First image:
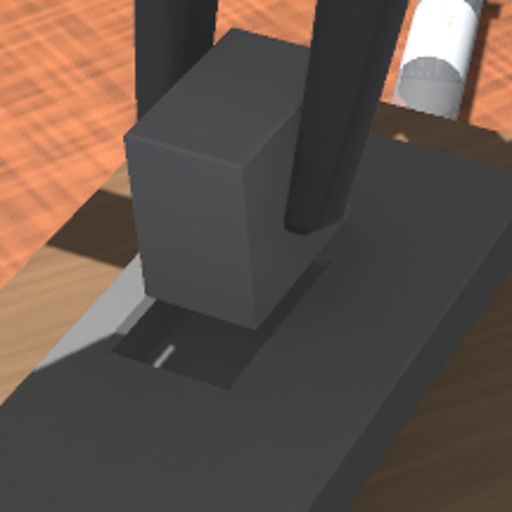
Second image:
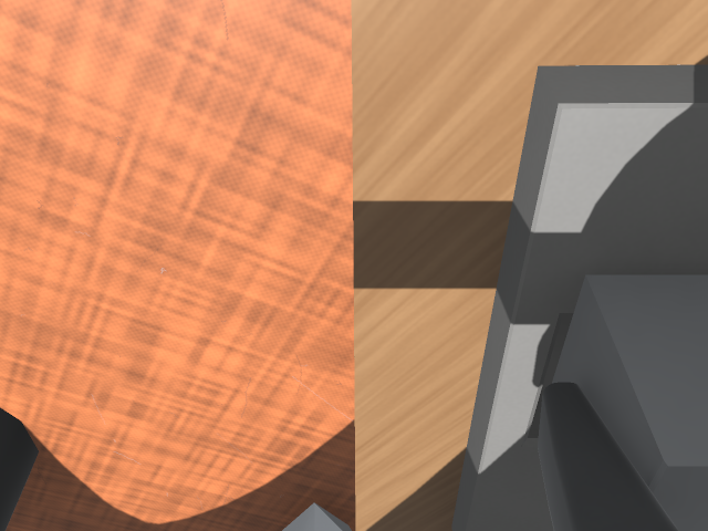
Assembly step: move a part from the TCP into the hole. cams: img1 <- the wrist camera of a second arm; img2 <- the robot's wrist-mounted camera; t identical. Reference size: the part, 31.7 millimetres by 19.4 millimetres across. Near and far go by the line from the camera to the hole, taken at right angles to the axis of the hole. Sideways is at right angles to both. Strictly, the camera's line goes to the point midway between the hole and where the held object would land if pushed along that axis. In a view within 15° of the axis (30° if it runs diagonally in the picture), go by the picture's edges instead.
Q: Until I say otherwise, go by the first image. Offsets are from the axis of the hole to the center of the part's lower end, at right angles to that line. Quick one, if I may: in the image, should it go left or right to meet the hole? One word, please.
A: left
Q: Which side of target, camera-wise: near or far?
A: Far.
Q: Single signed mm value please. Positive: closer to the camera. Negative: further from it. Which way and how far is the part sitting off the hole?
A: -9.1
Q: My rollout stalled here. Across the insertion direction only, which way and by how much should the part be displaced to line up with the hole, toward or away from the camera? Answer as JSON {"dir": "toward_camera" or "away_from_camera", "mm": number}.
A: {"dir": "toward_camera", "mm": 9.1}
